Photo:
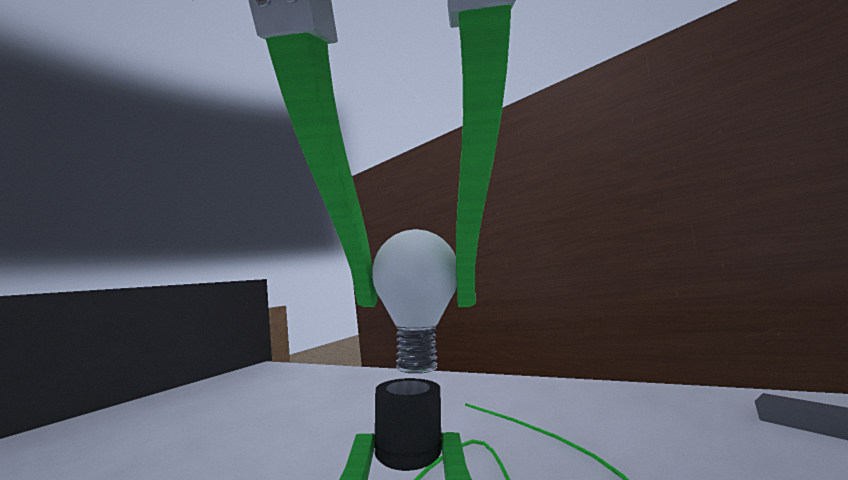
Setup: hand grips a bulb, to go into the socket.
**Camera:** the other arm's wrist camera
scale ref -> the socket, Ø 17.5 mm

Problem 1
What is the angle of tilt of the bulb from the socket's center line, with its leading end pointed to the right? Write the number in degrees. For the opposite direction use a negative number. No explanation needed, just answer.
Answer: 0

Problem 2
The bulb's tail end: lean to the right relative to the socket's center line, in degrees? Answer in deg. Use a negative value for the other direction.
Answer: 0

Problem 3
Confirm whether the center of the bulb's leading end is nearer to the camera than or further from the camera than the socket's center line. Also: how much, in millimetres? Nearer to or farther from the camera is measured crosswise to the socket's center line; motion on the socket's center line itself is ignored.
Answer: 1 mm nearer

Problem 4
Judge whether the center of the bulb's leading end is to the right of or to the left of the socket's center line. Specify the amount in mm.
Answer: 3 mm right

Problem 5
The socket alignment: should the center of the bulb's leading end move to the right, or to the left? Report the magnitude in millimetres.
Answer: 3 mm left
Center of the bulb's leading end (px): (416, 368)
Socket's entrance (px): (408, 387)
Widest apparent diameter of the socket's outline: 44 px
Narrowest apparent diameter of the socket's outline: 14 px
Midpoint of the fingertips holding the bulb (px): (416, 303)
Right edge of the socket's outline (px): (429, 386)
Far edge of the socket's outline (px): (408, 380)
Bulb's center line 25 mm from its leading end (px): (416, 304)
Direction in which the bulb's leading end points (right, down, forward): [0.01, 0.99, -0.14]
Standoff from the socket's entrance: 8 mm
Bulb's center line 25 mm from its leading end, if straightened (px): (416, 304)
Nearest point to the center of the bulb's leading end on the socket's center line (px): (408, 367)
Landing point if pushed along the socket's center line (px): (416, 388)
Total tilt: 1°
